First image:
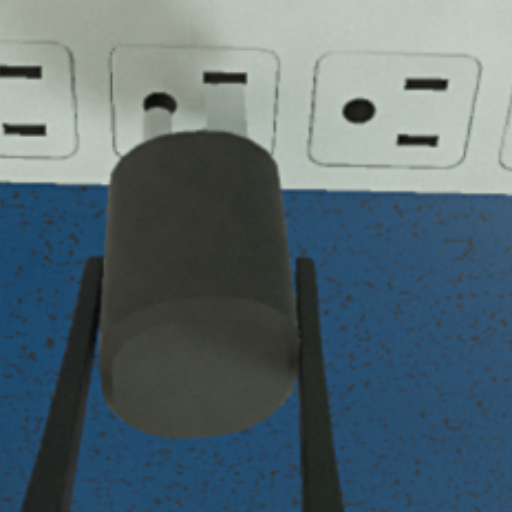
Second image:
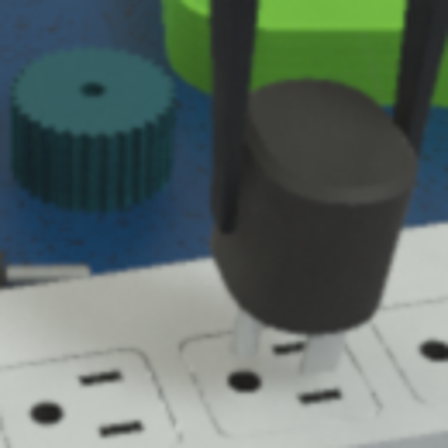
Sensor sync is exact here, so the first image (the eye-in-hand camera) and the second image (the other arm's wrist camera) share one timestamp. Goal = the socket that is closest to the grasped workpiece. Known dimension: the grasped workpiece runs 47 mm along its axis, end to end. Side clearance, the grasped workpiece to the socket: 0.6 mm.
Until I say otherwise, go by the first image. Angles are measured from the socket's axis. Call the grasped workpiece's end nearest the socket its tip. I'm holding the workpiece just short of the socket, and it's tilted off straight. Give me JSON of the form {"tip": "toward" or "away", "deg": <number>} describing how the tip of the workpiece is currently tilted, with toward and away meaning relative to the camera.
{"tip": "toward", "deg": 5}
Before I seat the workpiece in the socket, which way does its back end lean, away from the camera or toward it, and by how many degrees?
Away from the camera, by 5 degrees.
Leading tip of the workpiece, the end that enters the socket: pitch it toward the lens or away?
Away
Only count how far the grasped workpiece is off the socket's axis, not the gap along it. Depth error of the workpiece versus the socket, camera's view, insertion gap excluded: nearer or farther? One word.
nearer
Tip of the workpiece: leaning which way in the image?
Left
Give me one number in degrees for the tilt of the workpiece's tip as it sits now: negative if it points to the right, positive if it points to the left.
+5°
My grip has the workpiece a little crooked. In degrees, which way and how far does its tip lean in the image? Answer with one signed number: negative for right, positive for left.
5°
